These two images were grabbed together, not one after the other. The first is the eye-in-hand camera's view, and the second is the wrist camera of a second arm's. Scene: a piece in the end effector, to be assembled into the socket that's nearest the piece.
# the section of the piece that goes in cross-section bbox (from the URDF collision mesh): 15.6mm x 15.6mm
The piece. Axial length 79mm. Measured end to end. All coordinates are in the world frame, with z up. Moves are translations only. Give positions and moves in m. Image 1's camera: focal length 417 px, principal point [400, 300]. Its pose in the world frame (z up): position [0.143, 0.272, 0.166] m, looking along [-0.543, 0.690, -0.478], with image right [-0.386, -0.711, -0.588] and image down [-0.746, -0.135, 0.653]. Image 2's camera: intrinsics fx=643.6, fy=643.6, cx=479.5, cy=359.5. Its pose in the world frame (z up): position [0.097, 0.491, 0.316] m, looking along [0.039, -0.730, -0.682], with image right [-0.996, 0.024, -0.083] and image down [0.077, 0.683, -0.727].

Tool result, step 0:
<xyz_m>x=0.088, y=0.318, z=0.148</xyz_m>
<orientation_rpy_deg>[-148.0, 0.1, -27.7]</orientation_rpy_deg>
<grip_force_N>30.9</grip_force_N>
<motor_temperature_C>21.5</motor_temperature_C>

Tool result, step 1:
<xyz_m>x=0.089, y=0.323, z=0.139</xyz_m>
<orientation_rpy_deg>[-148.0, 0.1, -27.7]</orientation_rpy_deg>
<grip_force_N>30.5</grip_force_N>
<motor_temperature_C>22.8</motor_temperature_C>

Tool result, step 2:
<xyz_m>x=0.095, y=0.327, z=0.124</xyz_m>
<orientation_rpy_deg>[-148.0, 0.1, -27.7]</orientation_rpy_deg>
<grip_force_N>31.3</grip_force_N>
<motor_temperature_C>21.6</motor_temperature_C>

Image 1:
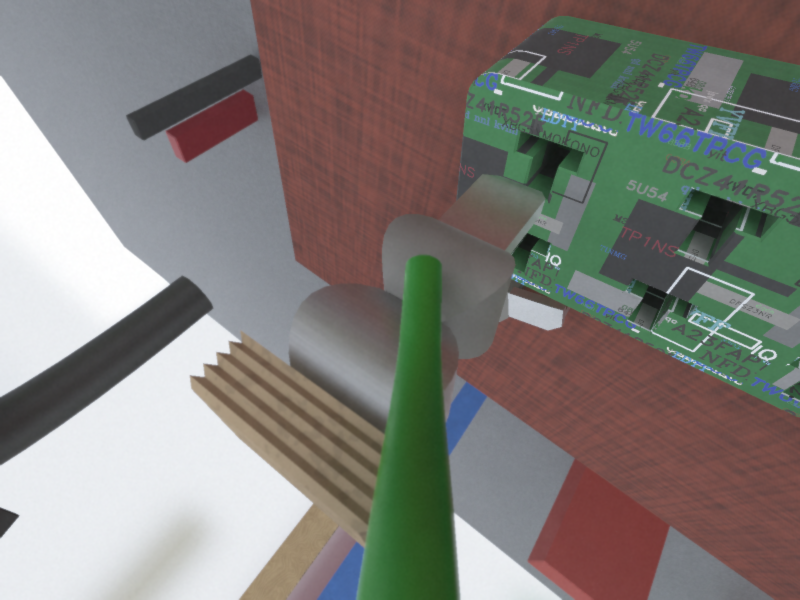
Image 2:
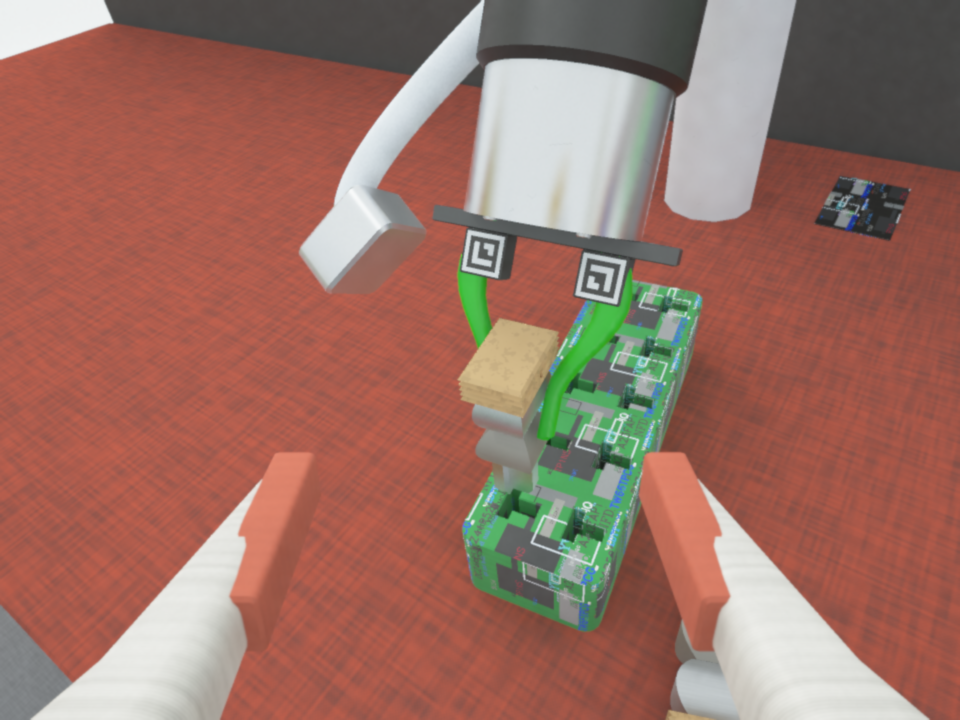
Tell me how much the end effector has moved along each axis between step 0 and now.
x=0.007, y=0.009, z=-0.024

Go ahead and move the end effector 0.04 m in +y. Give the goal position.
x=0.095, y=0.367, z=0.124

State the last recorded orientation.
[-148.0, 0.1, -27.7]
